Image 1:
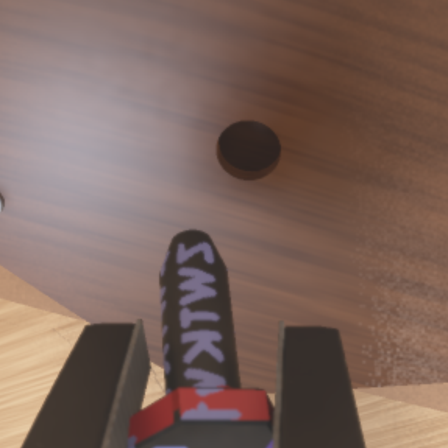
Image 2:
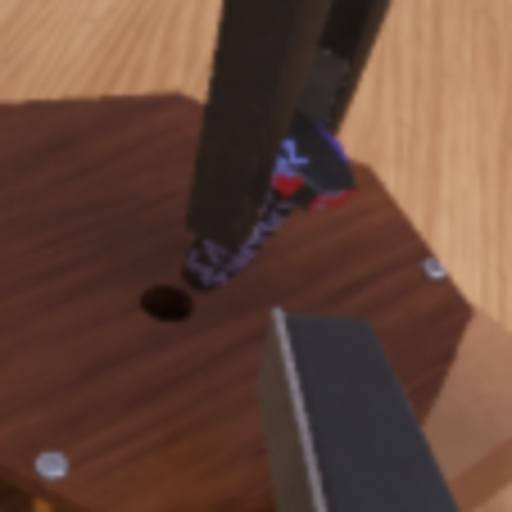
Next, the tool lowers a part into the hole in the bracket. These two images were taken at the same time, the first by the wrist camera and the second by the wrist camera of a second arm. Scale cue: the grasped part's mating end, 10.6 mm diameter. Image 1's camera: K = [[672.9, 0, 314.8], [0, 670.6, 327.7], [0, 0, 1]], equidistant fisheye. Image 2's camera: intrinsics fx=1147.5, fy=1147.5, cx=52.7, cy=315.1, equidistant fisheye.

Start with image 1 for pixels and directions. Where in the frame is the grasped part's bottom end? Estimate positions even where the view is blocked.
[191, 243]

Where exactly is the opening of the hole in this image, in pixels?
[248, 150]

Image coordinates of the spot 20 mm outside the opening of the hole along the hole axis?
[237, 200]

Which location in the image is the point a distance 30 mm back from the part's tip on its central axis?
[205, 414]

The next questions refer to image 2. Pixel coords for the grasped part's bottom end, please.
[196, 278]

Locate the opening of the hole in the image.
[167, 303]

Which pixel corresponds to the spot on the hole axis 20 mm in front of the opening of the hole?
[180, 224]

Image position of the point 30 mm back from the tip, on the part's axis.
[289, 169]

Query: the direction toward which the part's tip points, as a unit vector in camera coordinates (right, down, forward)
[-0.45, 0.60, 0.66]

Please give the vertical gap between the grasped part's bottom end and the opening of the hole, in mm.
16.7 mm

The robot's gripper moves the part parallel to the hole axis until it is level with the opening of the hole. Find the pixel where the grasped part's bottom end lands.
[184, 344]

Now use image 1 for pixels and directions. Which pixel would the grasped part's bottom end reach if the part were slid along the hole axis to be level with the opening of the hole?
[205, 198]

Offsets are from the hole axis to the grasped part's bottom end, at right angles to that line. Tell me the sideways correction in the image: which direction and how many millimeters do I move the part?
Right, 5.2 mm

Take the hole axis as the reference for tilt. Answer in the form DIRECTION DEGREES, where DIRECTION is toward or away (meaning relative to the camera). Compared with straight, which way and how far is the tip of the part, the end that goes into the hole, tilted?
toward 19

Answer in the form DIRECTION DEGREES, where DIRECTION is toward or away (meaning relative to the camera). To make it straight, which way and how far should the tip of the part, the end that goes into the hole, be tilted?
away 19

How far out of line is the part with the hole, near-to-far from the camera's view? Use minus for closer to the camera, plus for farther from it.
+11.1 mm

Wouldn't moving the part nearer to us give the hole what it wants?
Yes

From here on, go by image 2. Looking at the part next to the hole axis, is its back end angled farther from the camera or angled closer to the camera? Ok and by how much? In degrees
closer, 1 deg

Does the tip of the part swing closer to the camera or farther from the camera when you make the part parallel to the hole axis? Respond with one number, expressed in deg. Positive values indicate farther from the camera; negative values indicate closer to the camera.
-1

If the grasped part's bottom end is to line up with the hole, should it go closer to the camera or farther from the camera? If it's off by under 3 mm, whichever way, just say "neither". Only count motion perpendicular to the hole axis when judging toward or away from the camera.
farther

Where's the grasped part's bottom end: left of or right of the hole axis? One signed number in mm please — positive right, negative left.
4.8

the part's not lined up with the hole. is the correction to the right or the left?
to the left
